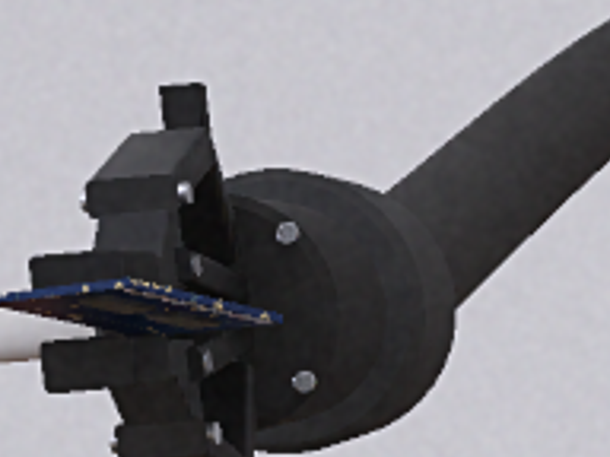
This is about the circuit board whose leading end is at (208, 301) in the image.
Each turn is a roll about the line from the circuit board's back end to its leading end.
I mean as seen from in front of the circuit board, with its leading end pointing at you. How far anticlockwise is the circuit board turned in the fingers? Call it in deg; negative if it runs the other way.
-15

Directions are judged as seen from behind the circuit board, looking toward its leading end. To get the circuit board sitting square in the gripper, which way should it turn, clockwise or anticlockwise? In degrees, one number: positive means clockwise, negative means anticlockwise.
15

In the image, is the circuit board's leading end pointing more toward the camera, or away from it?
toward
